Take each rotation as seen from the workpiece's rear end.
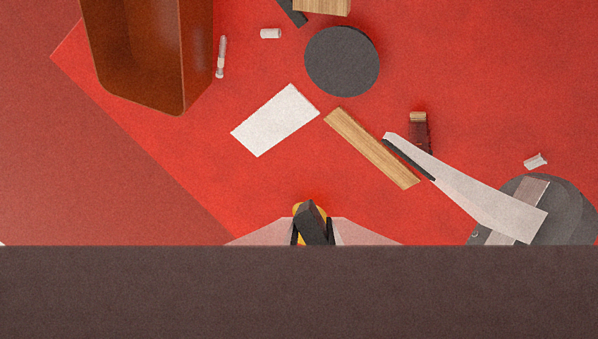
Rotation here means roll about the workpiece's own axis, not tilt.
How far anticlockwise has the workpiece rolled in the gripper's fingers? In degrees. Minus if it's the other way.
29
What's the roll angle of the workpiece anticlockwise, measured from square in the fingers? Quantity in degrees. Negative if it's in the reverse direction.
29
